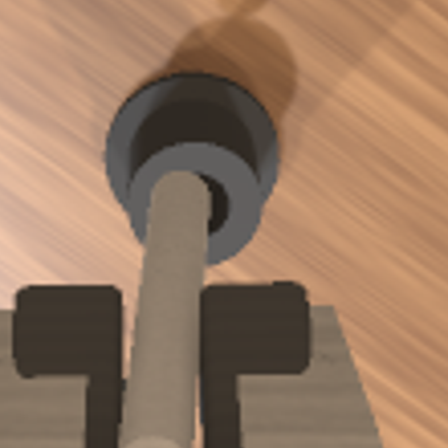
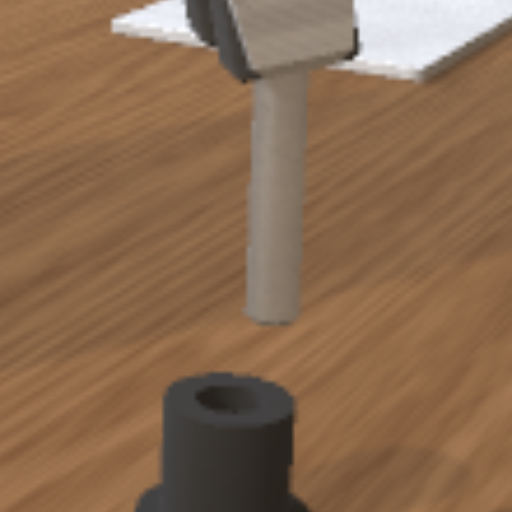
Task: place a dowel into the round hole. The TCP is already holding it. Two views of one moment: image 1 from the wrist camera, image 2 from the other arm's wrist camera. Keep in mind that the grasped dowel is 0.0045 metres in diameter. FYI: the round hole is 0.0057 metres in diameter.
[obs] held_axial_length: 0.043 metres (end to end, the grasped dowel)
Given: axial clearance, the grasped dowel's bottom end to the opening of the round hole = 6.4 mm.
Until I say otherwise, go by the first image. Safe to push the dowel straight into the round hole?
Not yet. Swing the dowel's back end 3° right, pivoting on its tip. Move the dowel 1.1 mm right and 3.7 mm farther from the camera. Then slide it straight in.
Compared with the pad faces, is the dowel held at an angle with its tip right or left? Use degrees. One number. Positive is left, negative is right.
-3
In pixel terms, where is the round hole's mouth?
(194, 206)
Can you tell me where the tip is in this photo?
(180, 195)
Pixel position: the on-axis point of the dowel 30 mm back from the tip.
(163, 375)
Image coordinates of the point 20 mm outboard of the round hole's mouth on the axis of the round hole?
(200, 314)
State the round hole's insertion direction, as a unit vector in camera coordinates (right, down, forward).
[0.01, -0.31, 0.95]
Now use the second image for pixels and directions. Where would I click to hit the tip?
(272, 320)
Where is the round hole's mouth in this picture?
(229, 398)
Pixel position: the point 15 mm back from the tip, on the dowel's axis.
(278, 145)
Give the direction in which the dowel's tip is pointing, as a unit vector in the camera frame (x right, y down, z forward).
[-0.03, 1.00, 0.09]
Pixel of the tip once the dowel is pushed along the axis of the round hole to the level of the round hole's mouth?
(268, 392)
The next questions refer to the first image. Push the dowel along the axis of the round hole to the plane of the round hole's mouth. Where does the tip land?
(179, 164)
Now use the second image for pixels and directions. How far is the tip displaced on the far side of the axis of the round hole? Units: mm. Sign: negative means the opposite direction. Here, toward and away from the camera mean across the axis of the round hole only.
+2.1
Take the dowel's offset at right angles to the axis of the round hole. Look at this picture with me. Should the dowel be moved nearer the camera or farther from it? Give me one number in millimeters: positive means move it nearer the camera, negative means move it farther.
+2.1 mm
